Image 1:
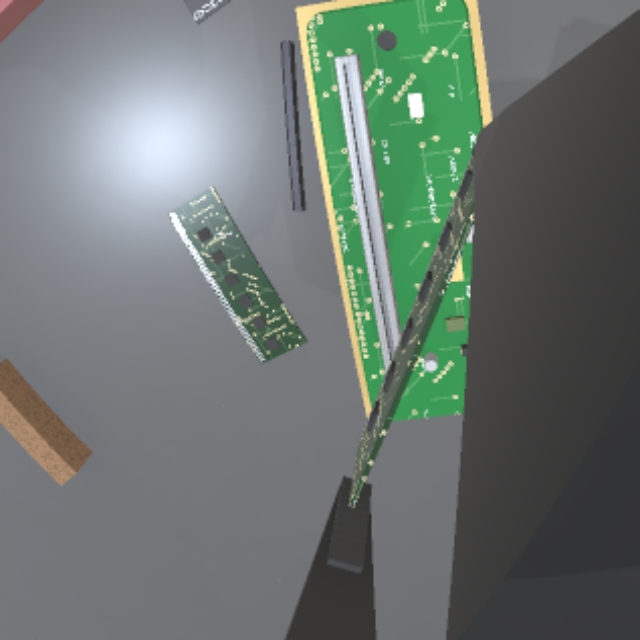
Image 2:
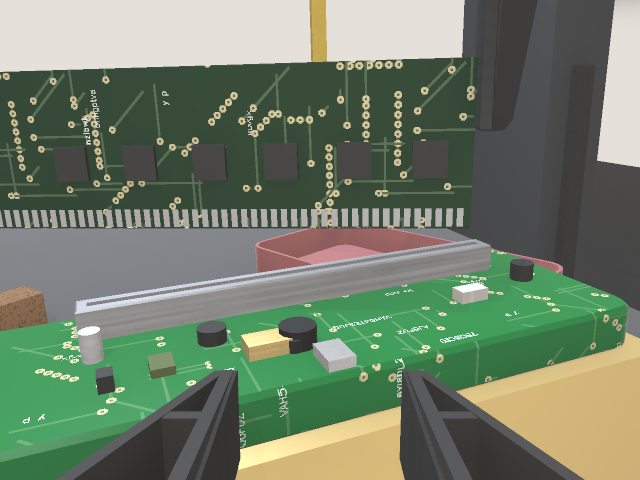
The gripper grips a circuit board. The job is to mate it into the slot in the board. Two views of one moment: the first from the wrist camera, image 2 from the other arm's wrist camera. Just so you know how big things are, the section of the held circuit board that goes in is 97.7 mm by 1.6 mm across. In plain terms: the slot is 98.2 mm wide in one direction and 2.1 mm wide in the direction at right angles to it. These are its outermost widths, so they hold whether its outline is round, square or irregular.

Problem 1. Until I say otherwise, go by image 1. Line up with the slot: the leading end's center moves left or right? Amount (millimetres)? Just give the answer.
left, 15.5 mm

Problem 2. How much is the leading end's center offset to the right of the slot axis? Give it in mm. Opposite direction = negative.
15.5

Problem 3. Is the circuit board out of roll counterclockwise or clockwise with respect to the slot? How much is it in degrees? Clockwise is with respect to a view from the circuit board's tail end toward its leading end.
clockwise, 28°

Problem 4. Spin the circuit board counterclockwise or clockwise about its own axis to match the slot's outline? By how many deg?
counterclockwise, 28°

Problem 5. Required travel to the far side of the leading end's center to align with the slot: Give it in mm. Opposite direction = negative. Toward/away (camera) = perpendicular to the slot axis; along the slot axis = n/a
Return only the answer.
-17.9
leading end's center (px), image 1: [413, 311]
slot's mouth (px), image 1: [371, 228]
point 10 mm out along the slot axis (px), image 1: [368, 237]
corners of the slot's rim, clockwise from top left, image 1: [343, 71], [350, 70], [397, 366], [391, 367]
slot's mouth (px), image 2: [306, 269]
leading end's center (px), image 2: [222, 227]
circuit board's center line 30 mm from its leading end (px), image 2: [210, 72]
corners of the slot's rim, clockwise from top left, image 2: [97, 301], [467, 242], [472, 244], [97, 304]
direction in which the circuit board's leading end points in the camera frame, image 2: [0.03, 0.96, 0.28]
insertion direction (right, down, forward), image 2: [0.03, 0.96, 0.28]
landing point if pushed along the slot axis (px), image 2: [227, 298]
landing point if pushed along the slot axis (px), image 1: [414, 291]

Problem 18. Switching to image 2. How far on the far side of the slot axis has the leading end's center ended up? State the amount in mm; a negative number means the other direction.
-15.6

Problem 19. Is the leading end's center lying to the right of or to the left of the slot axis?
left

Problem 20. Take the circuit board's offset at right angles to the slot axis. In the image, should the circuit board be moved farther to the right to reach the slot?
Yes
